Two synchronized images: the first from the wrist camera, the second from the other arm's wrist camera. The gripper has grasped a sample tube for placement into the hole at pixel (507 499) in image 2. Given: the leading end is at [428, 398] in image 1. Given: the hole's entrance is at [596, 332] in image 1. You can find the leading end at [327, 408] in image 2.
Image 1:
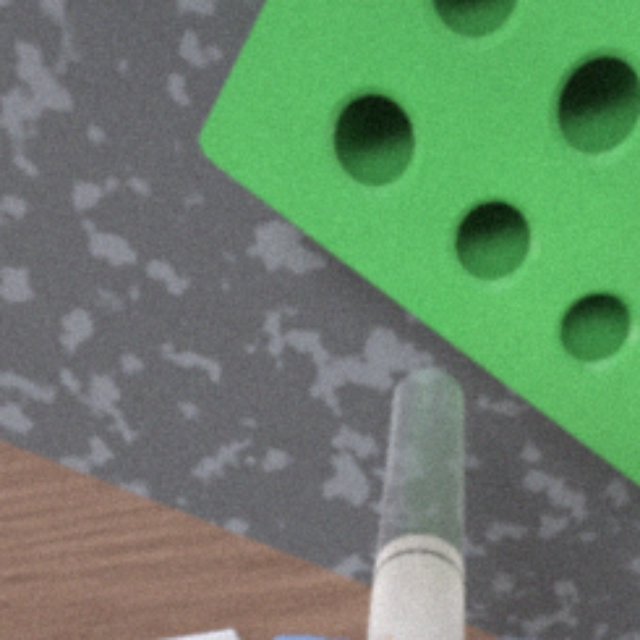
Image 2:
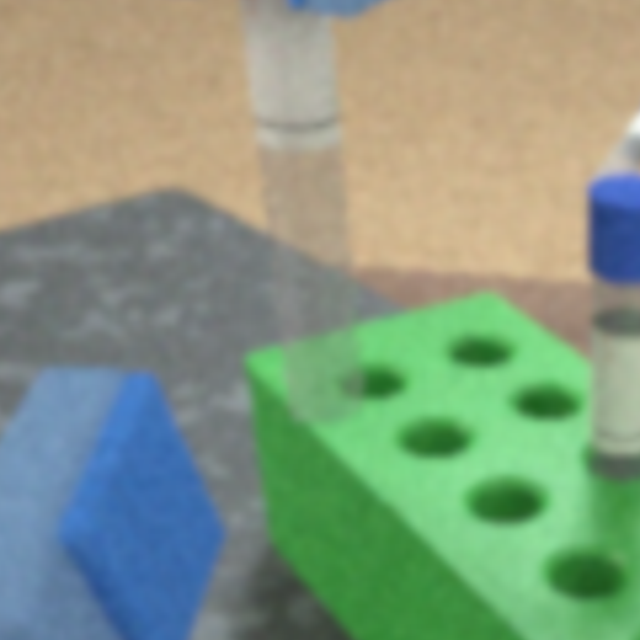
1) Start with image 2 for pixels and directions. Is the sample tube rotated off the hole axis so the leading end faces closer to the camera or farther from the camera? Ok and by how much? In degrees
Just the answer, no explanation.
closer, 2°

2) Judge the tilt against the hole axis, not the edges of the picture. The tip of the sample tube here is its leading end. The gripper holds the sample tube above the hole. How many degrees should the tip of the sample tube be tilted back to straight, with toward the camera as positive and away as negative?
-2°

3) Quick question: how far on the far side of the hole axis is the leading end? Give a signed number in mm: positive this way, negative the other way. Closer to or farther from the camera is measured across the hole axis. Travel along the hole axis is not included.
9.1

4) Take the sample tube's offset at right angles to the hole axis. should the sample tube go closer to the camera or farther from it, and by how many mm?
closer to the camera, 9.1 mm

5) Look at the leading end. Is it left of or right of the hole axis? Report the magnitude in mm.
left, 30.5 mm
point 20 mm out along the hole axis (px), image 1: [609, 388]
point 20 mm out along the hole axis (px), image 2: [505, 405]
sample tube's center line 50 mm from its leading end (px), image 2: [298, 131]
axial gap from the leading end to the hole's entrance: 15.5 mm
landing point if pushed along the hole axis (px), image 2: [334, 481]
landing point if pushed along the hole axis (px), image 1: [429, 355]

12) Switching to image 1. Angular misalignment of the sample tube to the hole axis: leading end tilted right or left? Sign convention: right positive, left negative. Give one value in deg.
1

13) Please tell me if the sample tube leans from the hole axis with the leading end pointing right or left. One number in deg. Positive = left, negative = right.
-1

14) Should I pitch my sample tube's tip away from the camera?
No.

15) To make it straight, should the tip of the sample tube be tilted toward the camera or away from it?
The tip should be tilted 2° toward the camera.
